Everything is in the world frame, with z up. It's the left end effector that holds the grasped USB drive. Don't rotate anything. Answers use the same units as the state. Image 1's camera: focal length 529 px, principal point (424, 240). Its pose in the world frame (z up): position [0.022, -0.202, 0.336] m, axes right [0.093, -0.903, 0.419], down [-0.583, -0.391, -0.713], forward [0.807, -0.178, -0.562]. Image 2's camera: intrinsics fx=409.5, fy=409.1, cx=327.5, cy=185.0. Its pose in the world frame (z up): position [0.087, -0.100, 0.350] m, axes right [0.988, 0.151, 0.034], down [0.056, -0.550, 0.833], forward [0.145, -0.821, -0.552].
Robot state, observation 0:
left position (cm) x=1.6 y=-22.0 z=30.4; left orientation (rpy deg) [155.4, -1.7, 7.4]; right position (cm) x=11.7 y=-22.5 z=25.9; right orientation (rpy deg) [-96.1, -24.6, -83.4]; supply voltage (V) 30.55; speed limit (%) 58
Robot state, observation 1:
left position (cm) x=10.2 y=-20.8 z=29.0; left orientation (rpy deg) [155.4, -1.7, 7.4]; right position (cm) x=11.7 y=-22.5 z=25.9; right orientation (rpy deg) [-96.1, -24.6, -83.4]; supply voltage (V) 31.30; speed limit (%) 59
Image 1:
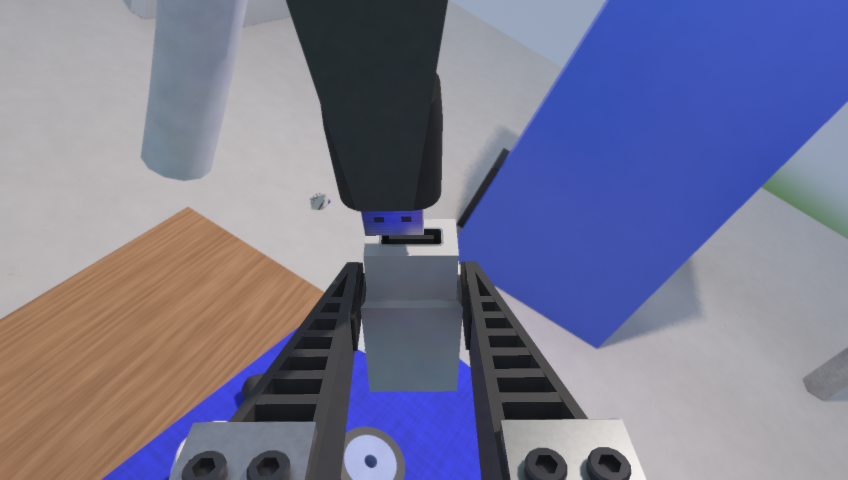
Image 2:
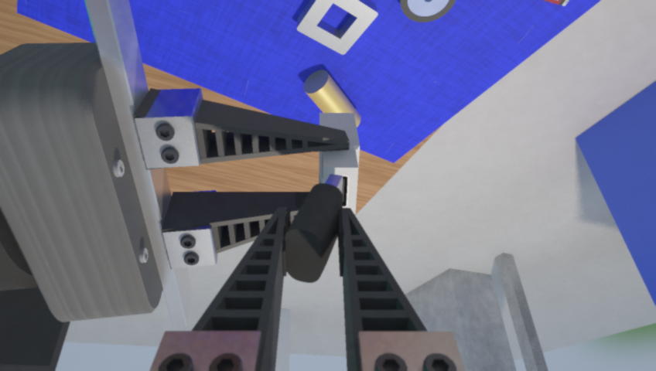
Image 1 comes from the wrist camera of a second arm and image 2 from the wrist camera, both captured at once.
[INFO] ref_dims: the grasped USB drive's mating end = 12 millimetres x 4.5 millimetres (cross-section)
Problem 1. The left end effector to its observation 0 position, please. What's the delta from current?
x=-8.6 y=-1.2 z=1.4
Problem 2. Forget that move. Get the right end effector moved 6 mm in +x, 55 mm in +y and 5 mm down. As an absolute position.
x=12.3 y=-17.0 z=25.4
